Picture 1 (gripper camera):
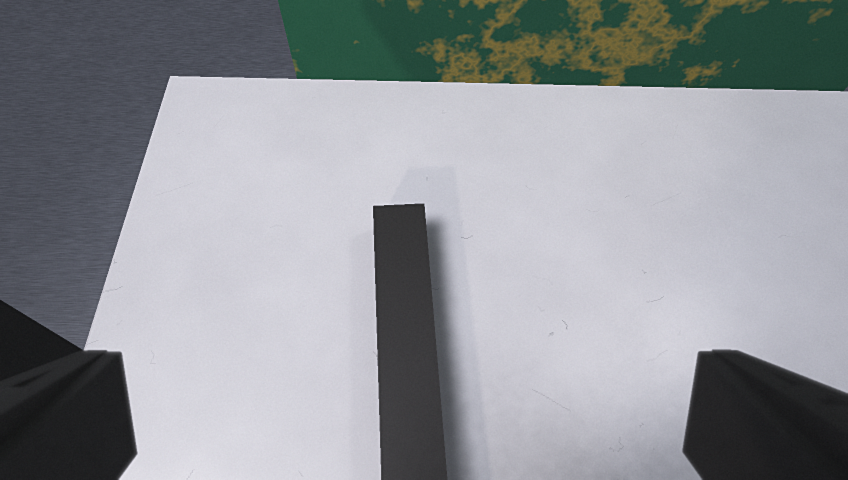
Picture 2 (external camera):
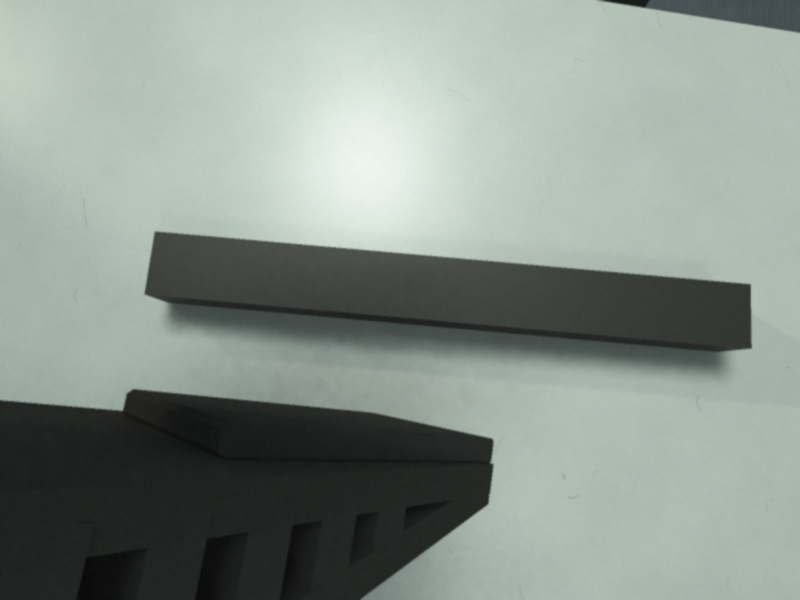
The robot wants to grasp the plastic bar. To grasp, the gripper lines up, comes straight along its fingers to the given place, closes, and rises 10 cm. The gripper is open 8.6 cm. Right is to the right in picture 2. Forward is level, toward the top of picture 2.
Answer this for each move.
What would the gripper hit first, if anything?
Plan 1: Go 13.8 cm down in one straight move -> Nothing
